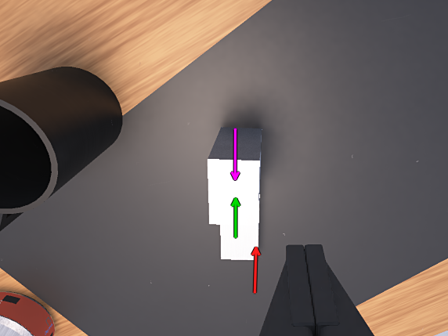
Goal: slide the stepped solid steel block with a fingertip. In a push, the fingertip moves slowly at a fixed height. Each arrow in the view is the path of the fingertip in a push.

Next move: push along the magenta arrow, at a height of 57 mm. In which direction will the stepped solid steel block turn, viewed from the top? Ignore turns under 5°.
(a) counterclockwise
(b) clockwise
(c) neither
c
